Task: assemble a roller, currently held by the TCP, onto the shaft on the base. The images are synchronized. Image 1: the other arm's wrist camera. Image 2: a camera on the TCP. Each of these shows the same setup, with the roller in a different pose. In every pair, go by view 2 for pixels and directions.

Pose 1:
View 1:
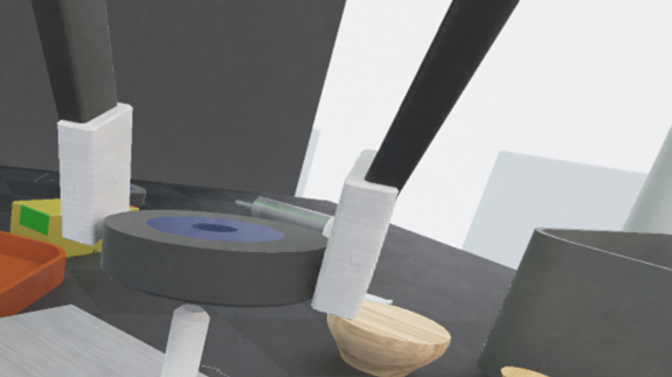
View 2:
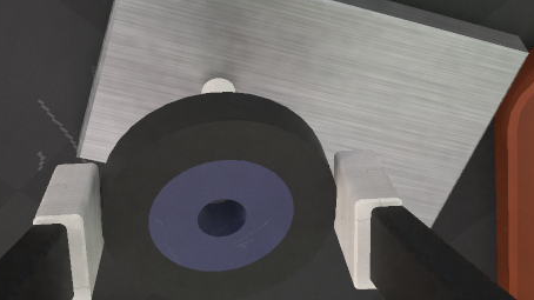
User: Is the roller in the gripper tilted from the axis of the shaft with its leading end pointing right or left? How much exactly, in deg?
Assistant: left, 6°
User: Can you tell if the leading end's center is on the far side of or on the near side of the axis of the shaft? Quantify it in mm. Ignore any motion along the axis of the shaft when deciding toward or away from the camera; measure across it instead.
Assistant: 0 mm

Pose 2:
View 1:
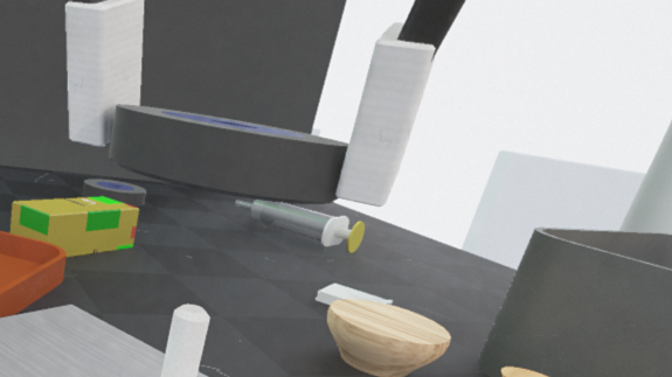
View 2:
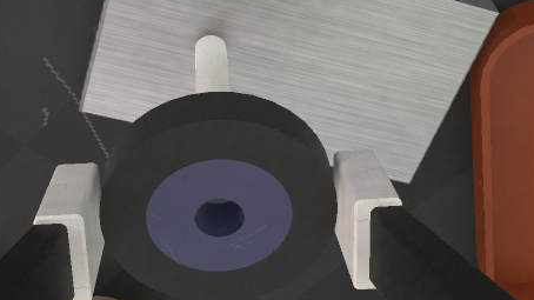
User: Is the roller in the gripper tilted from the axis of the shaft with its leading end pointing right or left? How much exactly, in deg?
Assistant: 0°
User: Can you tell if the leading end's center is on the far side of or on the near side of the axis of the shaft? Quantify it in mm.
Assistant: 0 mm

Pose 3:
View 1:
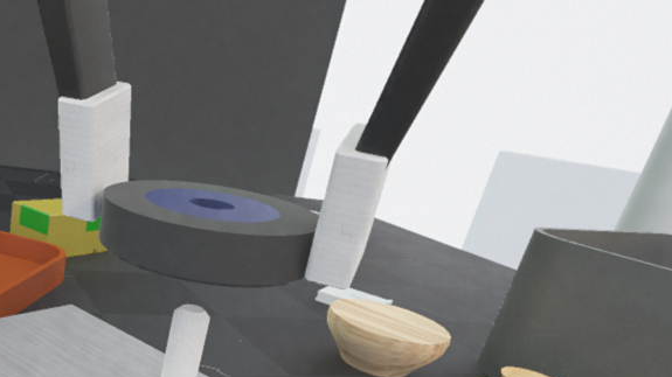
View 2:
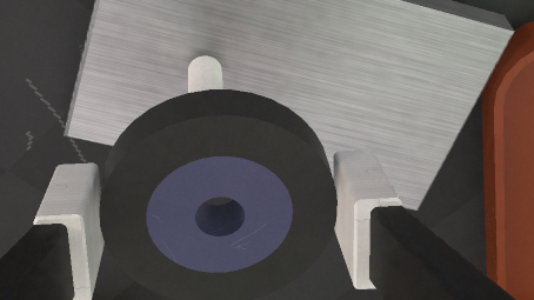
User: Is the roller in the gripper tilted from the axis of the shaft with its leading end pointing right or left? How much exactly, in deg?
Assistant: left, 1°
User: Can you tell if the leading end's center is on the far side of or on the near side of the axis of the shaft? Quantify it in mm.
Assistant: far side, 4 mm

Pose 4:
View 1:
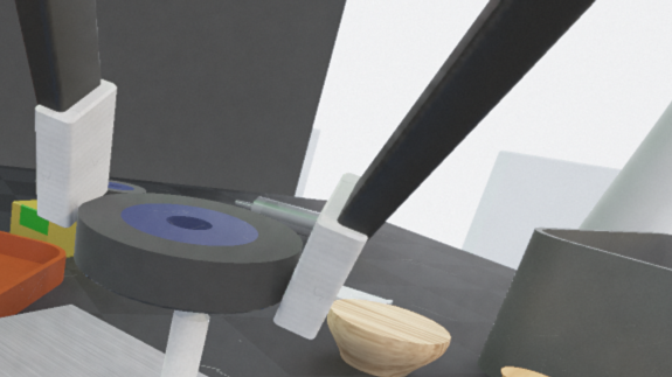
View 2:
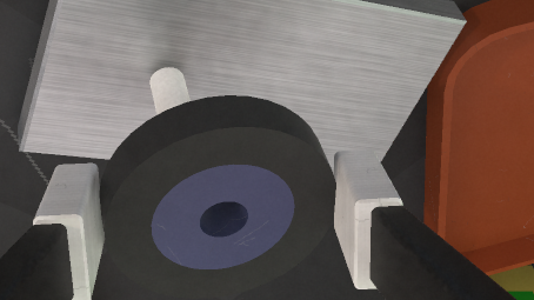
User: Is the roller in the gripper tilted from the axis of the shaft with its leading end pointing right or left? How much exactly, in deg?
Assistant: left, 1°
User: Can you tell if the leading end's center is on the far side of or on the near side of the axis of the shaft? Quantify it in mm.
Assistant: near side, 1 mm

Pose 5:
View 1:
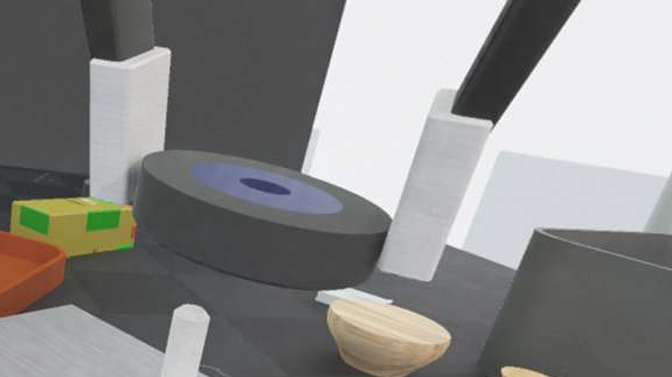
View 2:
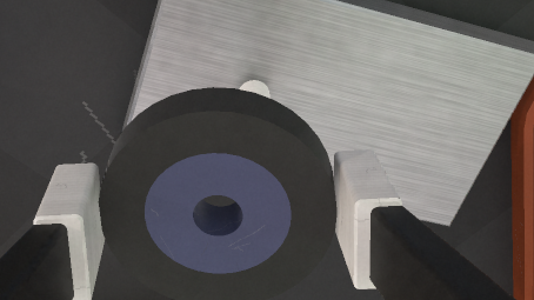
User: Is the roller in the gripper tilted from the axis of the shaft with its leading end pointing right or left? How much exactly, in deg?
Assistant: right, 4°
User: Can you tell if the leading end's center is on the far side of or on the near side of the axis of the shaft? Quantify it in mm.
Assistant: near side, 8 mm

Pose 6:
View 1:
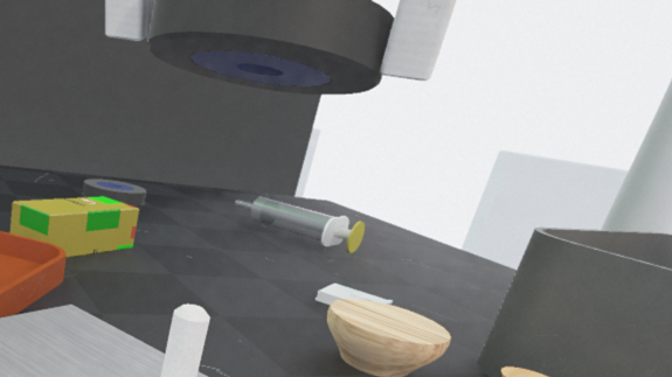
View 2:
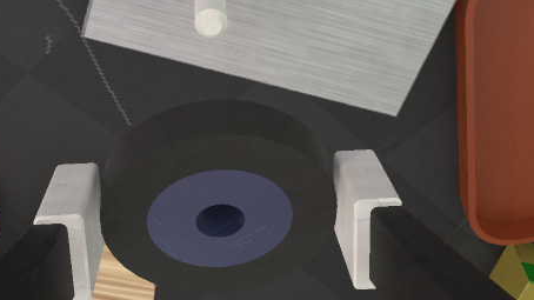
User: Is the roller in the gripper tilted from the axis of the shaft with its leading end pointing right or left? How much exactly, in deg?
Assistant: left, 1°
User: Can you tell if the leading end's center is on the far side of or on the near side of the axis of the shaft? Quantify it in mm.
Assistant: far side, 9 mm
